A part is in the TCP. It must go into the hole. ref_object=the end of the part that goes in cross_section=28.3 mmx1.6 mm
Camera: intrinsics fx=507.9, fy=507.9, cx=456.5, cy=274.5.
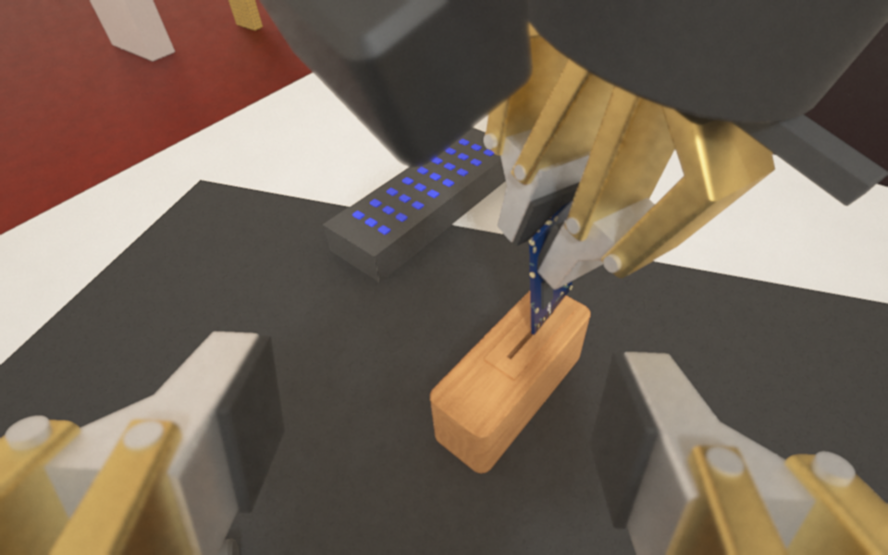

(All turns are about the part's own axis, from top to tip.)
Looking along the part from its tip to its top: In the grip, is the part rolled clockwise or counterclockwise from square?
Clockwise
